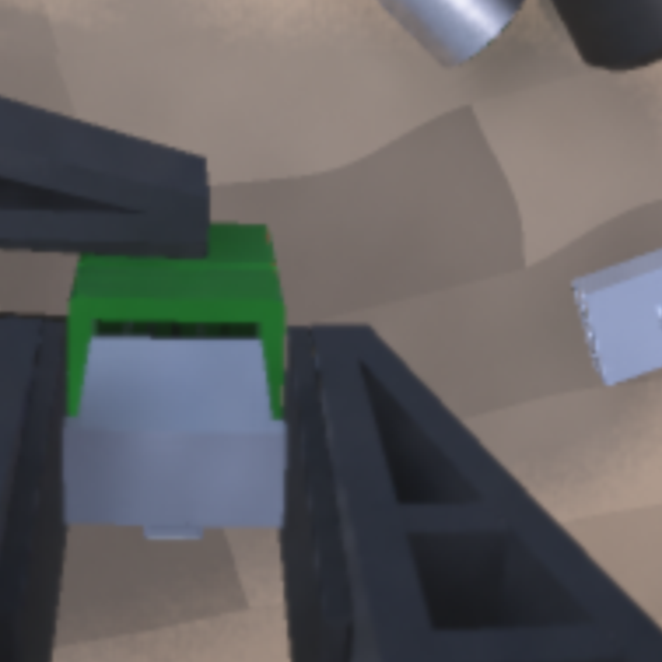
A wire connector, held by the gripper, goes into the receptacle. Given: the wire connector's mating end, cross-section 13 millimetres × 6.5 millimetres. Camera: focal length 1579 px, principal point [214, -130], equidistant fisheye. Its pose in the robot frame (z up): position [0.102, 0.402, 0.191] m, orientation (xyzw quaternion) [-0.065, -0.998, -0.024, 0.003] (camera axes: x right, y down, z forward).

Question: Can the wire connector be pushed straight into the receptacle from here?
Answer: Yes. It's lined up and straight, so guide it straight in.
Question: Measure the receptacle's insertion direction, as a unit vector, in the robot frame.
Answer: [0.01, 0.00, -1.00]
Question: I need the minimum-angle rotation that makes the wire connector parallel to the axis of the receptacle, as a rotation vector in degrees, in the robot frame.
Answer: [0, 0, 0]
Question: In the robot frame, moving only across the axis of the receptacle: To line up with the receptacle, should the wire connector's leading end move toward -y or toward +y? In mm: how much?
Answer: 0 mm
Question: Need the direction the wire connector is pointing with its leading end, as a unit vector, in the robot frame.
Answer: [0.01, 0.00, -1.00]
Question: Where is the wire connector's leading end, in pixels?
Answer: [175, 377]
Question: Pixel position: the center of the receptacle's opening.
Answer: [175, 361]
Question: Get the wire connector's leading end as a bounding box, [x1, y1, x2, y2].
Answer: [91, 336, 260, 416]
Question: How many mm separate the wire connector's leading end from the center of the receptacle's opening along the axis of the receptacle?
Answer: 3 mm
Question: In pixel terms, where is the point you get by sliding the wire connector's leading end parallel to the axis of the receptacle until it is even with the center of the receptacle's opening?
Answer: [175, 361]
